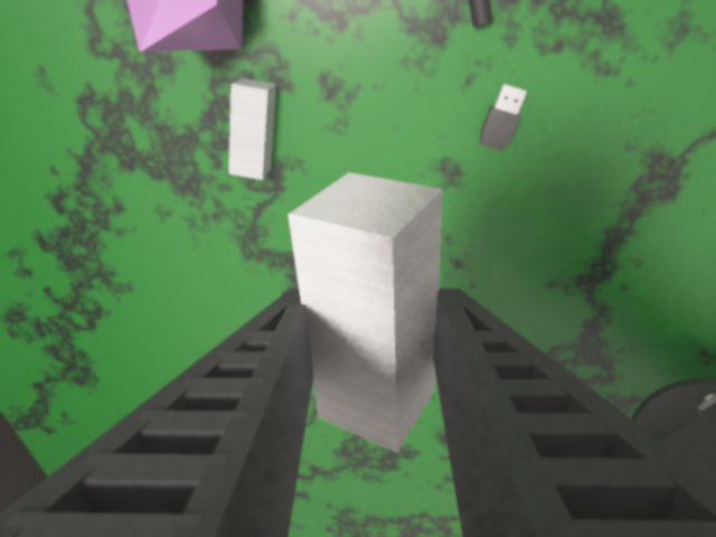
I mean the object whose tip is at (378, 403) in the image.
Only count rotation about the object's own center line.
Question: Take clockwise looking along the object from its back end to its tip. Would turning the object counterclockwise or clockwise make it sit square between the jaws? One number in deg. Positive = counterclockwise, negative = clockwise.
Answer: +29
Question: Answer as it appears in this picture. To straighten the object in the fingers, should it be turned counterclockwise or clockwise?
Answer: counterclockwise
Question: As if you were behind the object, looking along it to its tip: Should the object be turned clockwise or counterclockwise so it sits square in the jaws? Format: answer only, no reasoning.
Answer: counterclockwise
